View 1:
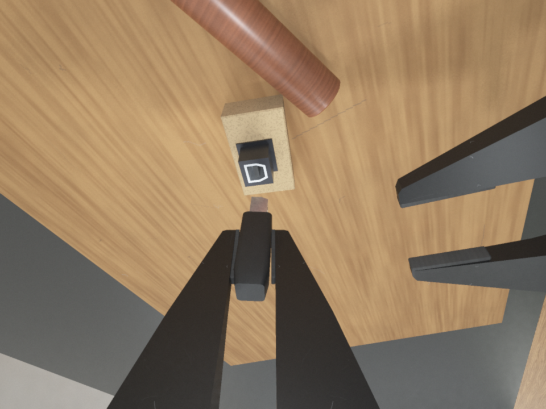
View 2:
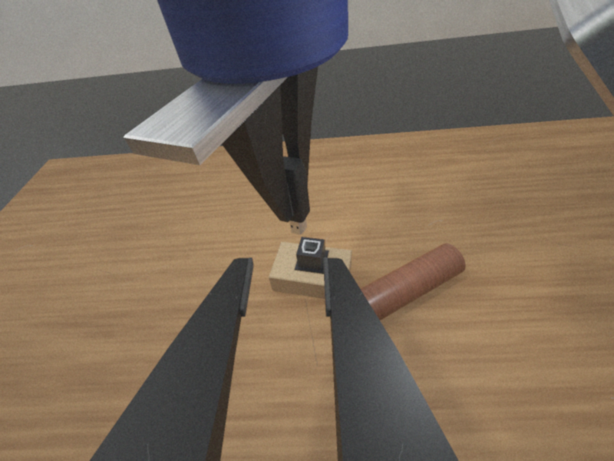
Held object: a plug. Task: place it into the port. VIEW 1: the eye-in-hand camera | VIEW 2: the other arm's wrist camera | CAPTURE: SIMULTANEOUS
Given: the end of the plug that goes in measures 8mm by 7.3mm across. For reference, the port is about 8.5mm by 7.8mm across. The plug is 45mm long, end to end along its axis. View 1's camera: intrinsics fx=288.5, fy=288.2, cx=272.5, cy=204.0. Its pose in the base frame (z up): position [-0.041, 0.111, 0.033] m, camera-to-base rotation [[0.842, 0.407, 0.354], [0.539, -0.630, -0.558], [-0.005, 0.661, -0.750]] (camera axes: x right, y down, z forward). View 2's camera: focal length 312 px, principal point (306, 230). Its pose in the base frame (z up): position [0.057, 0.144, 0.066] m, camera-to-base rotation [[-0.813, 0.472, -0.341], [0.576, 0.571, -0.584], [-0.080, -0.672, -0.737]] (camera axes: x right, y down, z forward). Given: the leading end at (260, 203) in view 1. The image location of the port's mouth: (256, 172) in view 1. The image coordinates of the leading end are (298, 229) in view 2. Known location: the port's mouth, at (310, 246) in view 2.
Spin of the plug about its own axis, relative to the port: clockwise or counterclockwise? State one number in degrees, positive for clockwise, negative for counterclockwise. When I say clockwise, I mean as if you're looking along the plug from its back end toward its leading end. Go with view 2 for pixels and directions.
9
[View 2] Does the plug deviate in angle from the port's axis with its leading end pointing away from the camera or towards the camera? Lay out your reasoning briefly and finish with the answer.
If it were straight, the plug would be seen about 43° from end-on
It's seen about 45° from end-on
Its back end leans 45 - 43 = 2° away from the camera, so its leading end points towards the camera
Answer: towards
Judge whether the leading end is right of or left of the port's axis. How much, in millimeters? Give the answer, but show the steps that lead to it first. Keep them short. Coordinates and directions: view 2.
Leading end at (298, 229), port at (310, 246)
Gap along the axis ≈ 15.9 mm
Pushed straight in, it lands at (301, 247)
Its miss has a component of 9.6 px left
Scale that way ≈ 1.63 px/mm
Offset = 9.6 / 1.63 = 5.9 mm
Answer: 5.9 mm left
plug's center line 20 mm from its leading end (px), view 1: (256, 236)
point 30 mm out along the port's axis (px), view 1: (252, 215)
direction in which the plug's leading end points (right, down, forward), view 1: [0.04, -0.68, 0.73]
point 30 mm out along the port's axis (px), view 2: (306, 211)
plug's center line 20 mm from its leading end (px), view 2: (294, 203)
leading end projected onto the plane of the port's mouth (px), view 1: (261, 181)
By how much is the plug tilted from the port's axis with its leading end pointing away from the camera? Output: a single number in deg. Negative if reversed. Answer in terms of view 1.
-2
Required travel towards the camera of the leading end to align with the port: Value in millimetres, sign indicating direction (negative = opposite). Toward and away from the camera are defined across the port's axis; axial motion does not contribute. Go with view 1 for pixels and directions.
5.2
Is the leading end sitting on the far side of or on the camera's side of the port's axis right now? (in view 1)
far side
